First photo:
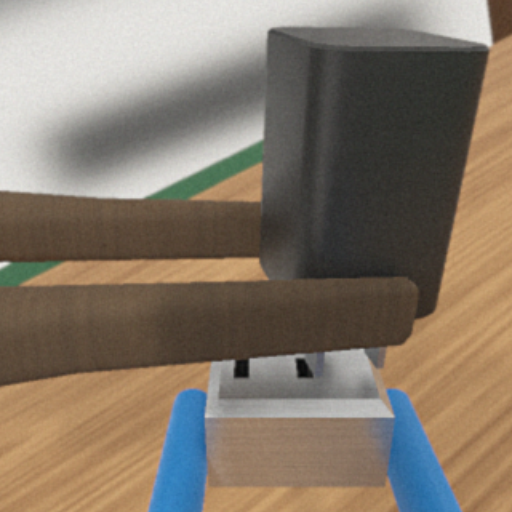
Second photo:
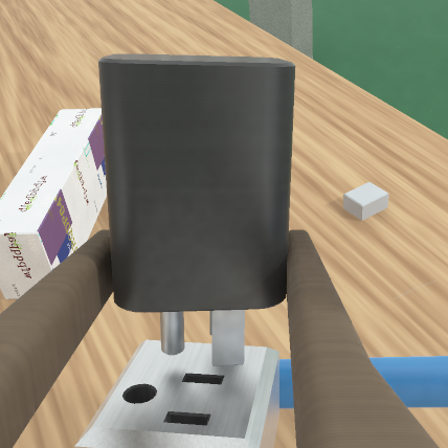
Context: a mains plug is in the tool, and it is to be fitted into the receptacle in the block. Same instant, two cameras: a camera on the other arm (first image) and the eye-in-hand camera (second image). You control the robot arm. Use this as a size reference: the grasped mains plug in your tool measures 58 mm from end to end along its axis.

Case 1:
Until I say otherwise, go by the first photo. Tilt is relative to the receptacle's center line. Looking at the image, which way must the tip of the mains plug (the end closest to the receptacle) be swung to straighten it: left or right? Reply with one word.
right
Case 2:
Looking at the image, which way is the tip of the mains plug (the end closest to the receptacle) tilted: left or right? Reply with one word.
left
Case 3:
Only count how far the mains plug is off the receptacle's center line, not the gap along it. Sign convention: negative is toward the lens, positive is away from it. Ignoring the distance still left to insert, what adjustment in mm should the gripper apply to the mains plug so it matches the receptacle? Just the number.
2
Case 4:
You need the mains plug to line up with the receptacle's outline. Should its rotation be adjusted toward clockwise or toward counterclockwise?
It should be adjusted toward clockwise.
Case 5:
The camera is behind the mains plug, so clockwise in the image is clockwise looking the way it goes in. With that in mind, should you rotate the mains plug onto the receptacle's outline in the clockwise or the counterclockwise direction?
Rotate it in the clockwise direction.
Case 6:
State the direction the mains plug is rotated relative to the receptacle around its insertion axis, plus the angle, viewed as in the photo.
counterclockwise, 14°
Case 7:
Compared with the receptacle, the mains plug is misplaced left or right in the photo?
Right
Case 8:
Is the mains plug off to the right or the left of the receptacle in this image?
The right
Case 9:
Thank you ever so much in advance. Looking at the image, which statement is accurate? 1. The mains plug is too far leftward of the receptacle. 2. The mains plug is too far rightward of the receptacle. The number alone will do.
2
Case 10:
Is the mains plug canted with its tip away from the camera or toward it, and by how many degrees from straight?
Tip away from the camera, 2°
